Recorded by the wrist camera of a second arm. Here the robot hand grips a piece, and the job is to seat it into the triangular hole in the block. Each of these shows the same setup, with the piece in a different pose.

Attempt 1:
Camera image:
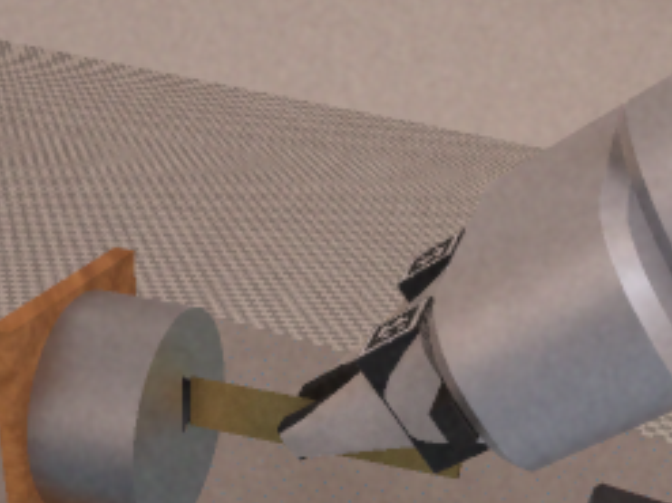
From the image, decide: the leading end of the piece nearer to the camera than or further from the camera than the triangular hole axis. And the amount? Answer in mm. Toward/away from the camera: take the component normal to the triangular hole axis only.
2.6 mm further
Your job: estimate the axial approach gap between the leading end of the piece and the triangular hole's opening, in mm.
0.4

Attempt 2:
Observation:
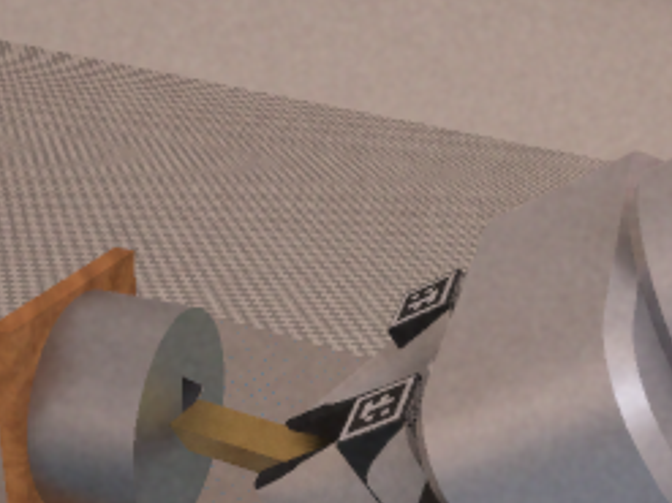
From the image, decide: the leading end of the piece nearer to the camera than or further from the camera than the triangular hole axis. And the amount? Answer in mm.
5.1 mm nearer
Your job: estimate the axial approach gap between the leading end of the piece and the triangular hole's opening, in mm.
1.5

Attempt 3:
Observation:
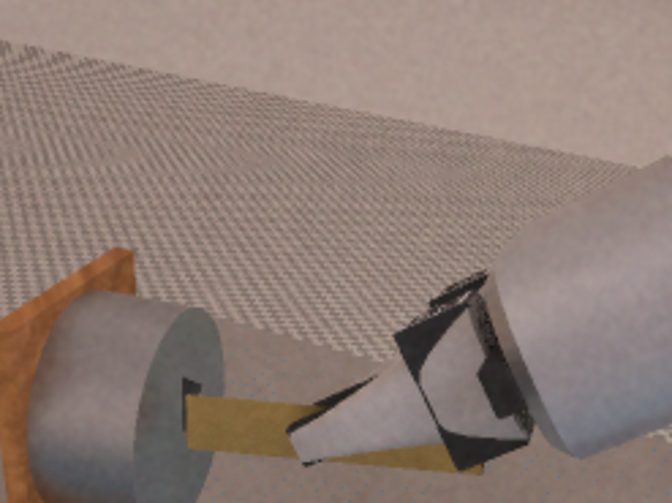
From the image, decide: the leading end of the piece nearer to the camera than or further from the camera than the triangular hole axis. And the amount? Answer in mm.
14.9 mm nearer
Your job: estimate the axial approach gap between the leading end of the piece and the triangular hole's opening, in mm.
6.6

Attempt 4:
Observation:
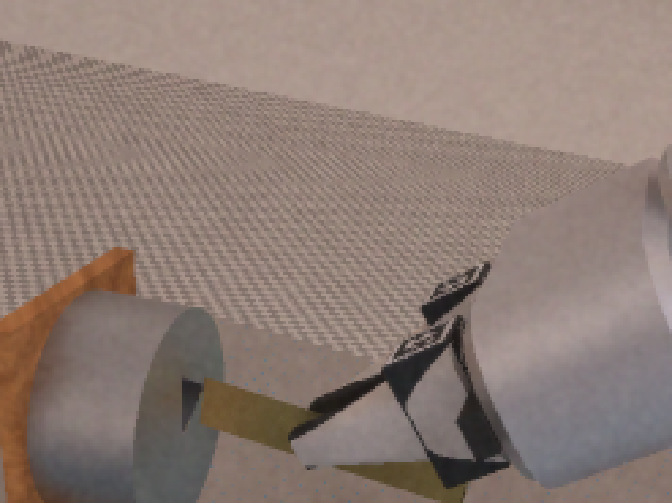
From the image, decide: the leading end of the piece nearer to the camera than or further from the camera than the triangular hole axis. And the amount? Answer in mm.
4.0 mm further
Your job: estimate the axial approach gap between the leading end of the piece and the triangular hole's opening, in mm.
3.3

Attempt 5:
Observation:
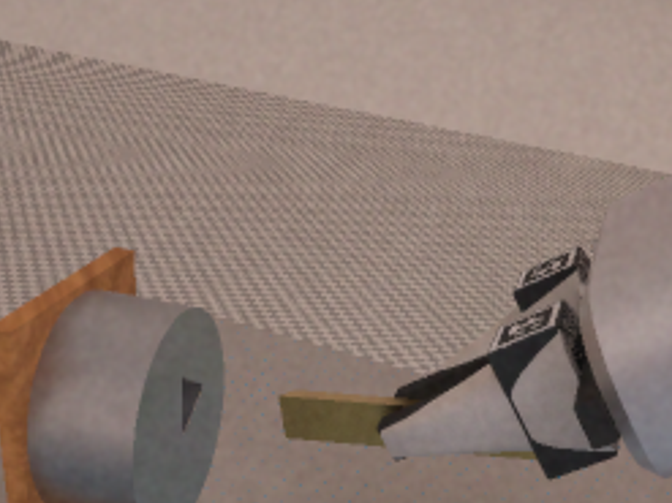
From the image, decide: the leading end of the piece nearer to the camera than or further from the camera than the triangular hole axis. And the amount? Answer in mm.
1.1 mm further
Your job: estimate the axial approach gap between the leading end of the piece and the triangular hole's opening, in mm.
25.4

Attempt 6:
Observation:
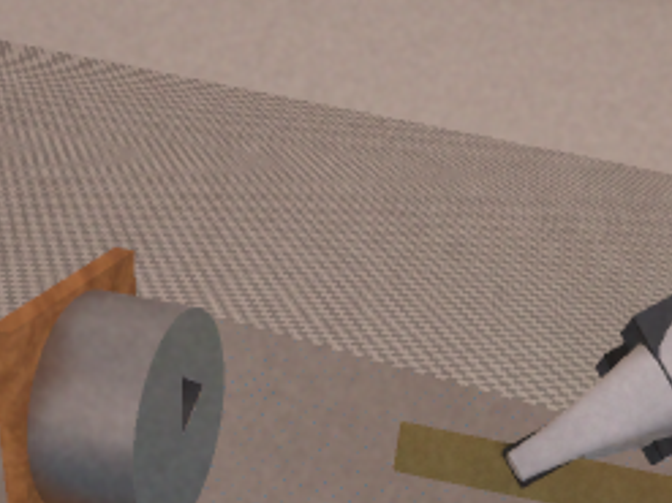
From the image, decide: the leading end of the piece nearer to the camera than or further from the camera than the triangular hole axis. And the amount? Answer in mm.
2.1 mm further
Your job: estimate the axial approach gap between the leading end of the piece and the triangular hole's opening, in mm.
56.2

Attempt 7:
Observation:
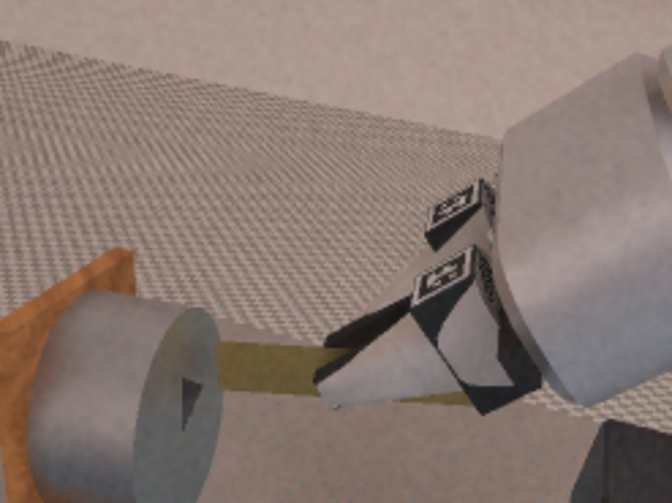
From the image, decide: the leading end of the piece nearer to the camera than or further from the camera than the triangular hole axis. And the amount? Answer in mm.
6.9 mm further
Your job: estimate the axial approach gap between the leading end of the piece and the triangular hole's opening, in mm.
4.0

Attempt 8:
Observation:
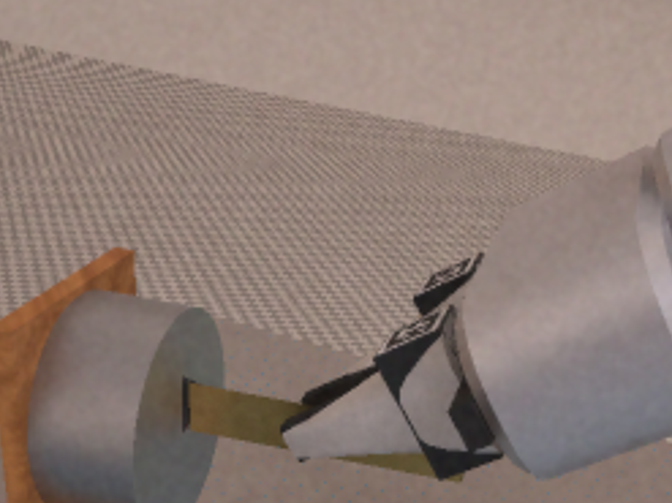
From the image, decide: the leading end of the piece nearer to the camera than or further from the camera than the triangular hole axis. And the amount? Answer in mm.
0.0 mm
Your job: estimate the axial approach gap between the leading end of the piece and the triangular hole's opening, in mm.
1.1
